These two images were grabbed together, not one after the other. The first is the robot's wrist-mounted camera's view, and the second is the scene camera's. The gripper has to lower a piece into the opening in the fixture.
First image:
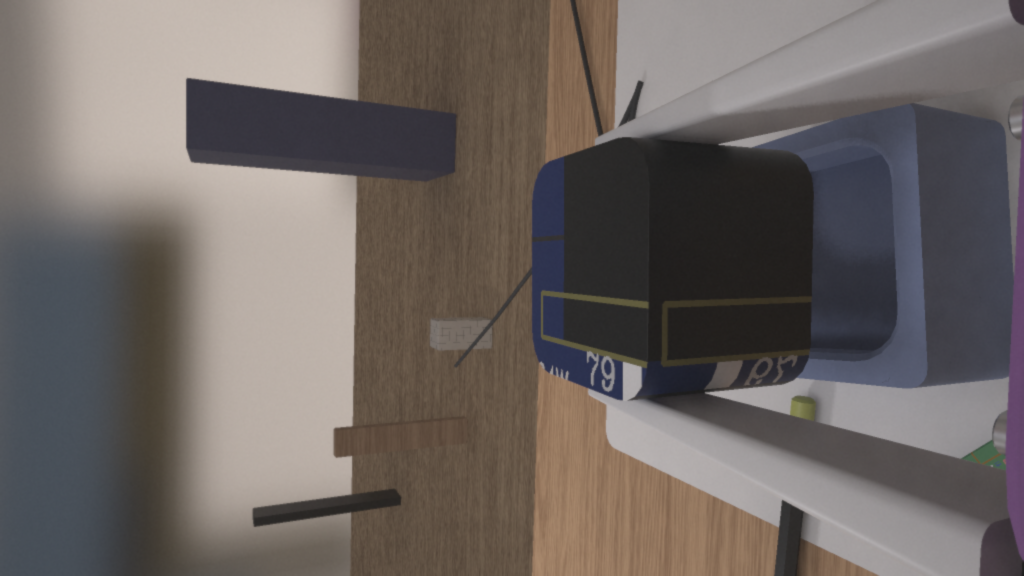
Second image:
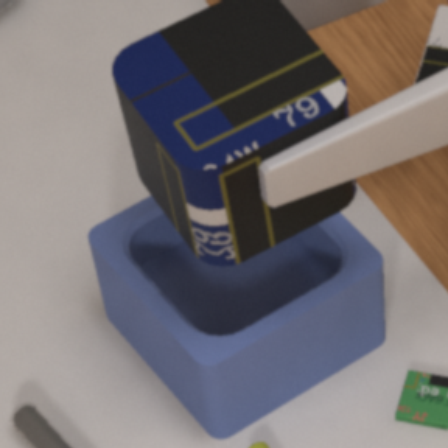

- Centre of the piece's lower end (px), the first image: (725, 267)
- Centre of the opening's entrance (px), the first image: (795, 255)
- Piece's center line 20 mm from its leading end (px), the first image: (666, 268)
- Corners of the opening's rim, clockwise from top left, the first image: (721, 180), (884, 134), (895, 356), (727, 347)
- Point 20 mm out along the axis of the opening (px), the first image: (748, 253)
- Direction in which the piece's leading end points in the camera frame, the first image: [0.93, -0.02, 0.38]
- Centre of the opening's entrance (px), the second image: (234, 247)
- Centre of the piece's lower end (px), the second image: (246, 178)
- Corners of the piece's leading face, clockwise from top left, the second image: (125, 160), (278, 84), (370, 196), (212, 278)
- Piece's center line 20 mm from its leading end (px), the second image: (239, 136)
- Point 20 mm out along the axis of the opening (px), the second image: (229, 207)
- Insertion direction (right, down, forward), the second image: [0.01, 0.53, 0.85]
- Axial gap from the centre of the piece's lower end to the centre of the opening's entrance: 34.9 mm
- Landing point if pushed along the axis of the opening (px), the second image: (255, 249)
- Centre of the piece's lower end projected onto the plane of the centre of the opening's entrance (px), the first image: (810, 269)
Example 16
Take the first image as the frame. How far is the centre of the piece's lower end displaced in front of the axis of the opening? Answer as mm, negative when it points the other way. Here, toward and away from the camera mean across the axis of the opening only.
5.8
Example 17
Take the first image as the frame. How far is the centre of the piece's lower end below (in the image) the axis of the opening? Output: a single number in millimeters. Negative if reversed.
4.3
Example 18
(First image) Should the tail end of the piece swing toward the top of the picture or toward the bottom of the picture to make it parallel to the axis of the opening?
Up
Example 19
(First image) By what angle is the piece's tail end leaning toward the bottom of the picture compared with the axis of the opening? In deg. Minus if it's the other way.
1.6
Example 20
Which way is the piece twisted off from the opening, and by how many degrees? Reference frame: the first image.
Clockwise, 5.2°
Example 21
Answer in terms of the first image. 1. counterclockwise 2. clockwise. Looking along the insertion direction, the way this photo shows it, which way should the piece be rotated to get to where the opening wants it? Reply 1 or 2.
1
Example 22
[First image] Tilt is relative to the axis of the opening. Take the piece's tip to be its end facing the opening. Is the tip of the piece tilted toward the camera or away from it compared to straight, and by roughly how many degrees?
Toward the camera, 3.1°
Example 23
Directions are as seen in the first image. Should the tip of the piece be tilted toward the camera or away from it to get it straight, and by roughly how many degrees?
Away from the camera, 3.1°
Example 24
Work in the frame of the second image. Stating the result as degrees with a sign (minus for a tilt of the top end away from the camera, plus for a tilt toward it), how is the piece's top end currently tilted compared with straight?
+2.6°
